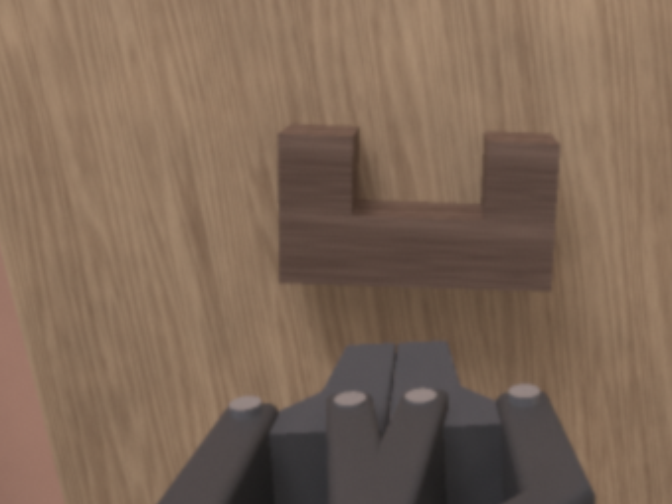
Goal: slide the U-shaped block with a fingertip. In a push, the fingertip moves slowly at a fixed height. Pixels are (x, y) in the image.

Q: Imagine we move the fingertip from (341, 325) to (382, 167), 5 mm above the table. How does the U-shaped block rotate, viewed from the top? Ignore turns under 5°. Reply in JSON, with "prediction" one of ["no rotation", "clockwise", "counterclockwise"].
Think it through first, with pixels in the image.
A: In the image, it goes mostly up.
The center of mass is at (418, 217). Projected to the push's height, it's at (419, 211).
The push's line passes left of the center of mass.
Pushing up, left of the center of mass, turns it clockwise.
Answer: {"prediction": "clockwise"}
